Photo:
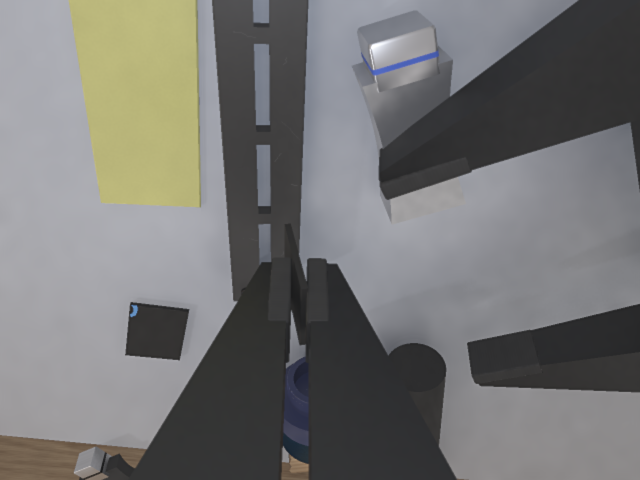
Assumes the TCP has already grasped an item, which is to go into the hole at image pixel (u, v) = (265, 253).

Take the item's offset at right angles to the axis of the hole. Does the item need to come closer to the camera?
No.
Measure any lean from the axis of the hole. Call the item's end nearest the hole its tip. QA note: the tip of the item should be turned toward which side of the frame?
Right
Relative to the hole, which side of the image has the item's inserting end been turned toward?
Left
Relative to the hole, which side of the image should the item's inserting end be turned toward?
Right
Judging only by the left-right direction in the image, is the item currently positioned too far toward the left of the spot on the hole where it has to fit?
No
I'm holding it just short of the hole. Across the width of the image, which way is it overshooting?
To the right.
